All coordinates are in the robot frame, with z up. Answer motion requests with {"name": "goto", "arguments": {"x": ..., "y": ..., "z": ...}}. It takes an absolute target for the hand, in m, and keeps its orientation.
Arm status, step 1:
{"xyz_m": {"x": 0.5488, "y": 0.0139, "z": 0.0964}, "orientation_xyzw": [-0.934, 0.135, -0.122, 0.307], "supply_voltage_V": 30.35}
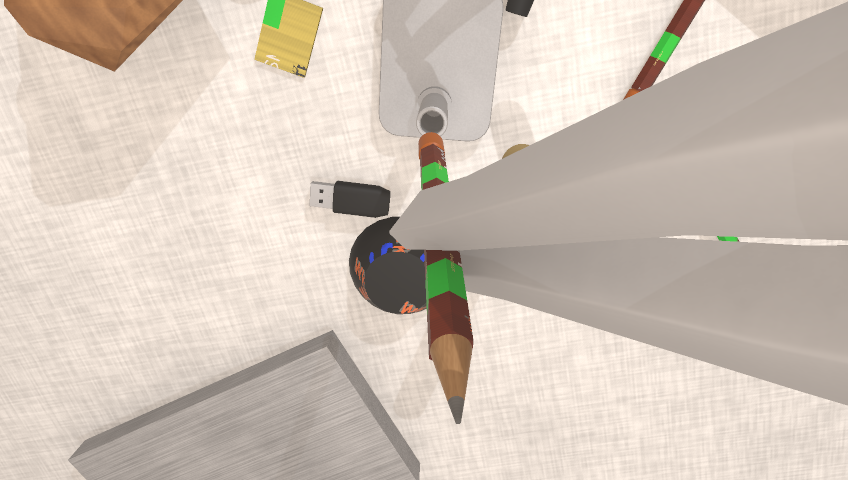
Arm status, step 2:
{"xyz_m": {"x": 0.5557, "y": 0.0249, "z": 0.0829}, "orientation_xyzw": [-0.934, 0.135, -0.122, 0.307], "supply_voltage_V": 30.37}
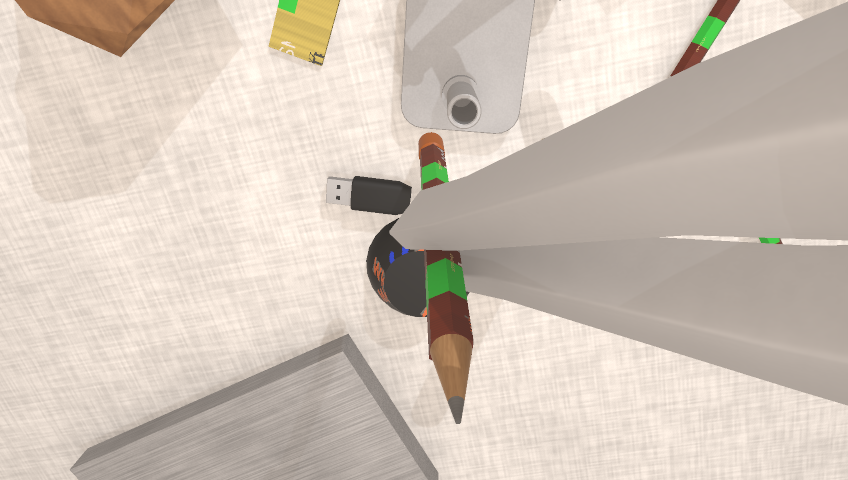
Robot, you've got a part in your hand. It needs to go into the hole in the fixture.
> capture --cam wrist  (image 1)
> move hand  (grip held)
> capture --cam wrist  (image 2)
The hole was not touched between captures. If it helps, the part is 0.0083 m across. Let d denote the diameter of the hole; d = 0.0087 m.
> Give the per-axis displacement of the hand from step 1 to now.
{"x": 0.0069, "y": 0.0110, "z": -0.0135}
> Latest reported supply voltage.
30.37 V
